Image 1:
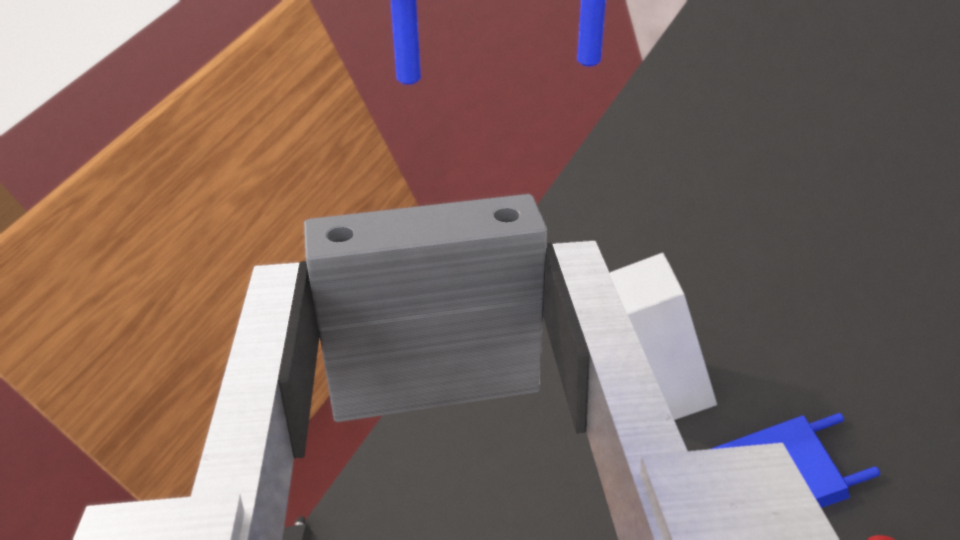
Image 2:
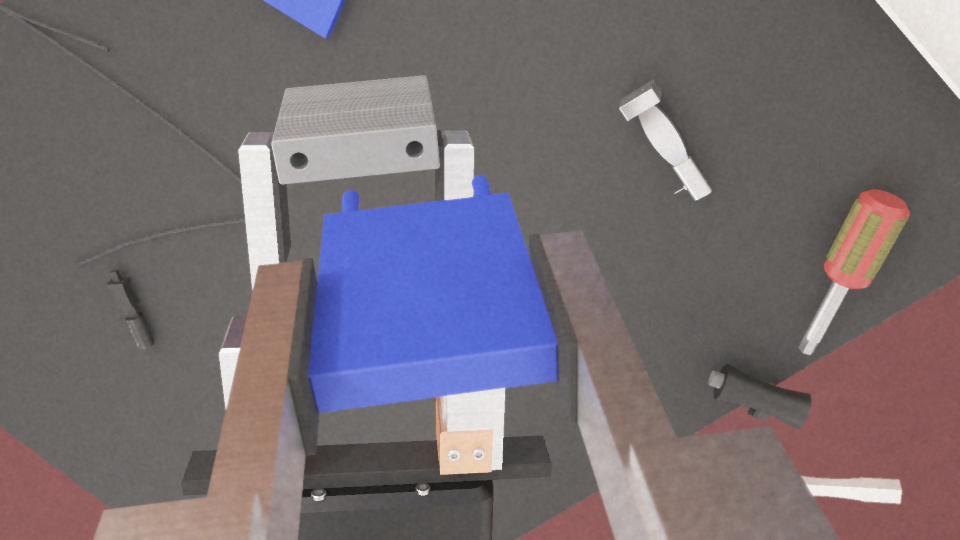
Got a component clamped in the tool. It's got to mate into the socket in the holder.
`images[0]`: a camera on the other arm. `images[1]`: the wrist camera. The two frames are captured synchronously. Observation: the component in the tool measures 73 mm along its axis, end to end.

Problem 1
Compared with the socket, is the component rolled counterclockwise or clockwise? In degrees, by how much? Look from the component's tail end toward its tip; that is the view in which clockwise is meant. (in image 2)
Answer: 1° counterclockwise
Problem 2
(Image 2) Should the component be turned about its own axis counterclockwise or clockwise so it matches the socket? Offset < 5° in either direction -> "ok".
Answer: ok
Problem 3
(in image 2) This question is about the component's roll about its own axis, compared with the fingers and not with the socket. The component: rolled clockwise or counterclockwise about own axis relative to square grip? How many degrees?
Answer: 1° counterclockwise
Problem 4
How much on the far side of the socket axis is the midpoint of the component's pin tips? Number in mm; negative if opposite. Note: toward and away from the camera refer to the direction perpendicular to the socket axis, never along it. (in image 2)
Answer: -3
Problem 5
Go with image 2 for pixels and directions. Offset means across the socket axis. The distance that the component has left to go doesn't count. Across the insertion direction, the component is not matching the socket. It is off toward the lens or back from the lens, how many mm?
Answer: Toward the lens, 3 mm.
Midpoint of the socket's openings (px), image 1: (424, 223)
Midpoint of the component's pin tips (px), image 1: (500, 71)
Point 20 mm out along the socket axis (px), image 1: (418, 127)
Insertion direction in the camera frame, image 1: [0.01, 0.79, 0.61]
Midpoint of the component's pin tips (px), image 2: (415, 189)
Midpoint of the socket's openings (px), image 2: (357, 155)
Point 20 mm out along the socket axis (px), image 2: (356, 187)
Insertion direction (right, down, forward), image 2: [-0.11, -0.52, 0.85]
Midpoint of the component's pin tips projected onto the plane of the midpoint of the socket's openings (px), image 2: (410, 144)
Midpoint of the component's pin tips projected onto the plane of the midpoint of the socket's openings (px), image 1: (499, 209)
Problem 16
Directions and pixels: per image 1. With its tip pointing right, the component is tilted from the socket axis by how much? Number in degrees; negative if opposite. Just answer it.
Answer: 0
